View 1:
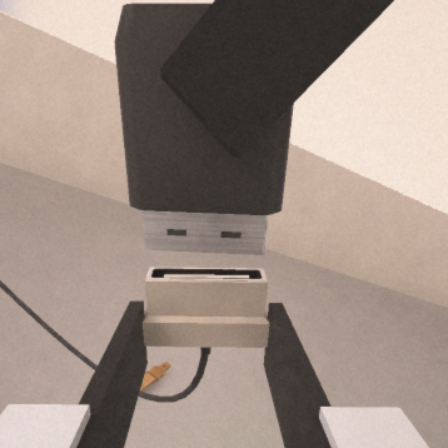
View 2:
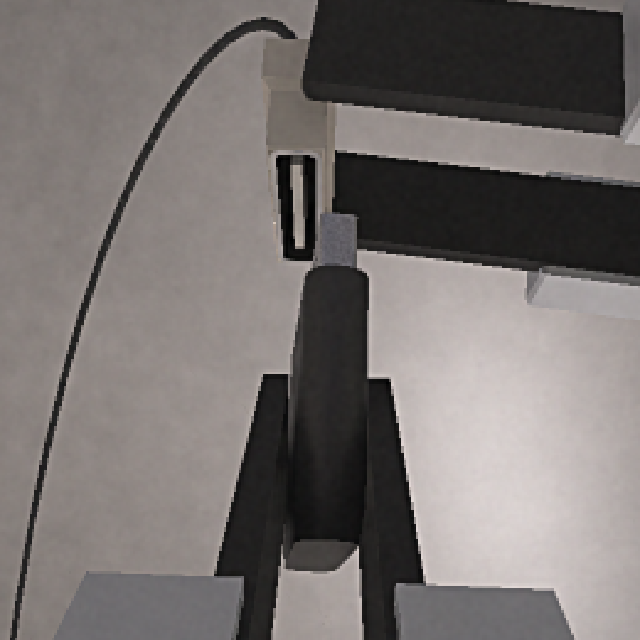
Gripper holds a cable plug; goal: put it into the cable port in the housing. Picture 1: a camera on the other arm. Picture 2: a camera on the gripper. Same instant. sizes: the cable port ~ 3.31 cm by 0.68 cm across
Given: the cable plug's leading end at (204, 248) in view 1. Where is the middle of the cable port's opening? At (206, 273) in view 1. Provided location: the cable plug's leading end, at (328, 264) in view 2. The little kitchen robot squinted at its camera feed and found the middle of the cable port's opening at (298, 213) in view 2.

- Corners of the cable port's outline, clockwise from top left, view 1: (153, 268), (259, 269), (262, 279), (150, 278)
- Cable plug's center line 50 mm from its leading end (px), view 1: (206, 21)
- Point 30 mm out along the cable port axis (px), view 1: (207, 170)
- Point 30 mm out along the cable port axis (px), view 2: (289, 360)
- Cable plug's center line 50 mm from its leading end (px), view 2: (318, 543)
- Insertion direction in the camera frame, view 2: [0.04, -0.92, 0.39]
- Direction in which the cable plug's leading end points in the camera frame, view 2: [0.04, -0.92, 0.39]
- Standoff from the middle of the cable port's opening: 10.4 mm
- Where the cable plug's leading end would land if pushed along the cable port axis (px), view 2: (330, 216)
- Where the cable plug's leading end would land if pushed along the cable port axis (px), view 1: (204, 282)
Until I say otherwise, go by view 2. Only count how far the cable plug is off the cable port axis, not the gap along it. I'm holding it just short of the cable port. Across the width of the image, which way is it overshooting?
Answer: To the right.
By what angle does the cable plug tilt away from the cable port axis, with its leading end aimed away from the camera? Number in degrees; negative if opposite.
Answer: 0
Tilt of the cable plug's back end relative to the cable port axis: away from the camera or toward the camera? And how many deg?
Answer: 0°
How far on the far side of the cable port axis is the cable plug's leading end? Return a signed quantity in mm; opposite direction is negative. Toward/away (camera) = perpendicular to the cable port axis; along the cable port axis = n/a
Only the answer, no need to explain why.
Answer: 0.4
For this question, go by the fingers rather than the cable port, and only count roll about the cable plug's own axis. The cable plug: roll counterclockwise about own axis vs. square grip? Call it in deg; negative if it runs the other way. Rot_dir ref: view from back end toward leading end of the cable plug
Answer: -5
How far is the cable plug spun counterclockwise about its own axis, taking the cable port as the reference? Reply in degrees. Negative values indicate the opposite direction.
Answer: -5
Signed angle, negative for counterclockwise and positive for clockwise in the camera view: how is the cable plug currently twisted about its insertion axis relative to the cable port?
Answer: 5°
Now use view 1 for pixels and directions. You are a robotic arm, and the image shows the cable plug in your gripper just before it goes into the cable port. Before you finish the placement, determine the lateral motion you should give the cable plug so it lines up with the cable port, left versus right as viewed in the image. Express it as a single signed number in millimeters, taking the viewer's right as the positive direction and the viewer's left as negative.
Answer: +0.6 mm
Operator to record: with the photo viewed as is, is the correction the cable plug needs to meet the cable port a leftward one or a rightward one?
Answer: Rightward
